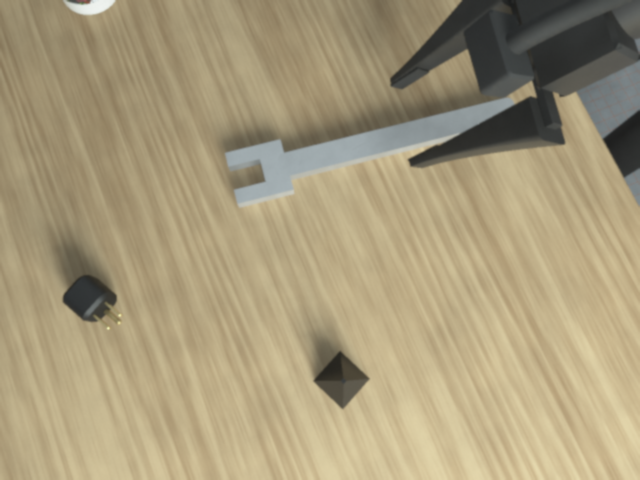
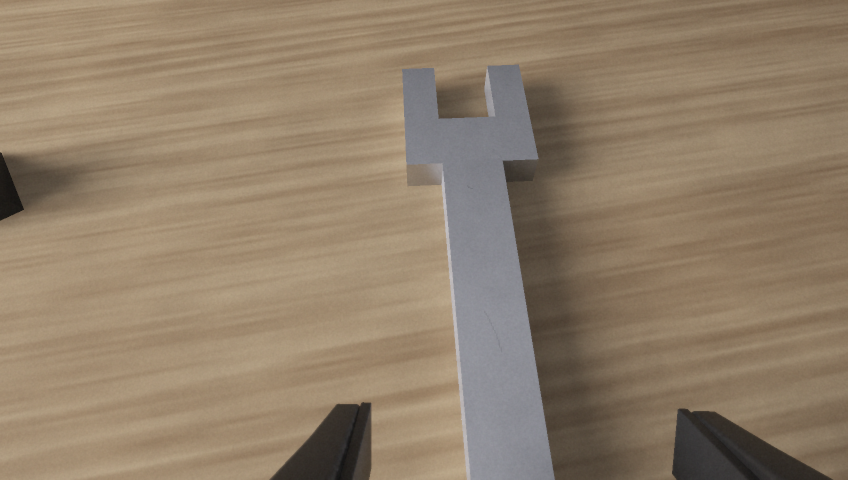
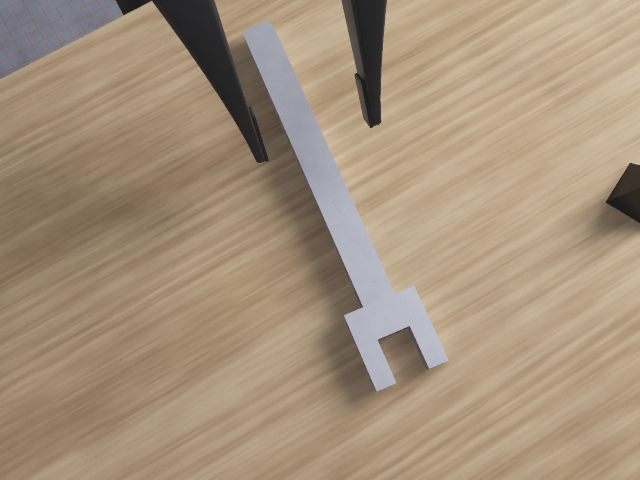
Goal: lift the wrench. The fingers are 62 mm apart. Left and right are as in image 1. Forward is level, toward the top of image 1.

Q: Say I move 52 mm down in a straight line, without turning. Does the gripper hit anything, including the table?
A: Yes.
